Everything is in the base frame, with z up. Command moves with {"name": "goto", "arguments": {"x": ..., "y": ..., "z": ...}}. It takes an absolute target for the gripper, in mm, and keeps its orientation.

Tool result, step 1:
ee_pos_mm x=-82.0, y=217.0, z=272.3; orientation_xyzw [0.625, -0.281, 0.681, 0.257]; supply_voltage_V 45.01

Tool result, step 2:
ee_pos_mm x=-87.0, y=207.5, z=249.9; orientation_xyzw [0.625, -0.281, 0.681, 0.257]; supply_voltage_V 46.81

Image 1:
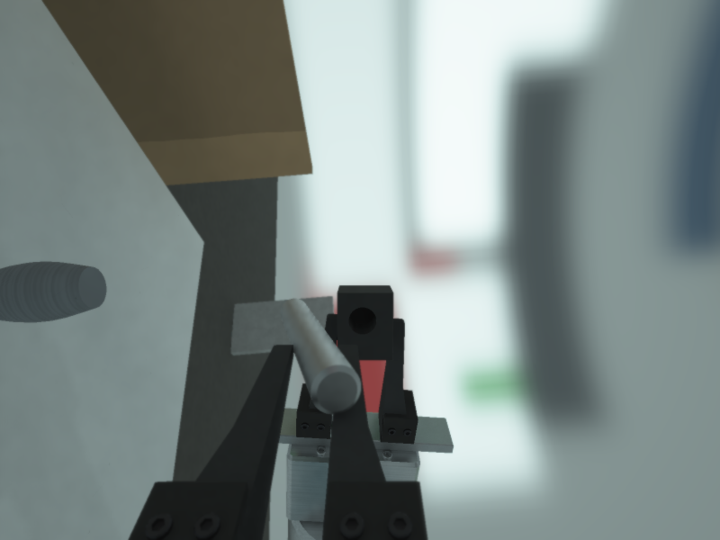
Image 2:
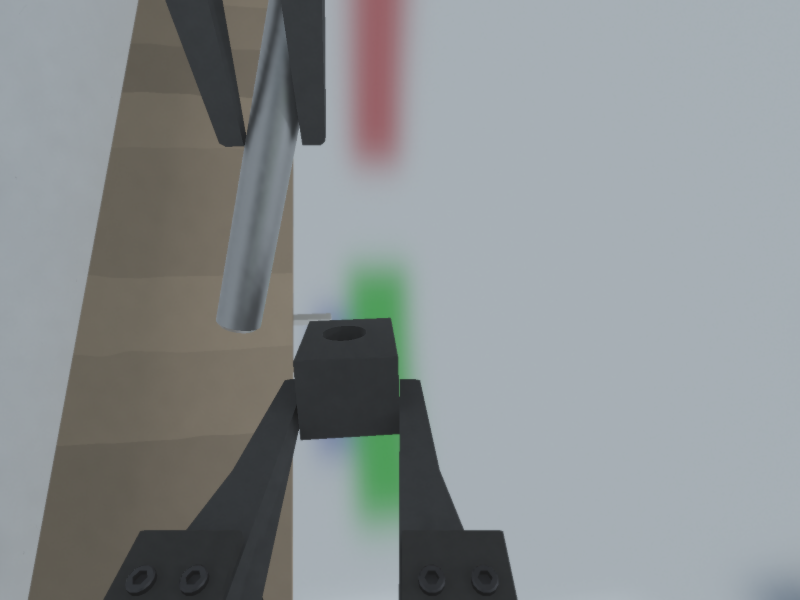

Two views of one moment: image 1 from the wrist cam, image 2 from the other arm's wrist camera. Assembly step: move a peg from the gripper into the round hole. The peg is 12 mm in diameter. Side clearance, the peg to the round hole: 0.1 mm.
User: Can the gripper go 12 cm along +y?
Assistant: {"name": "goto", "arguments": {"x": -87.0, "y": 327.5, "z": 249.9}}

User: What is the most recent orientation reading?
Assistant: [0.625, -0.281, 0.681, 0.257]
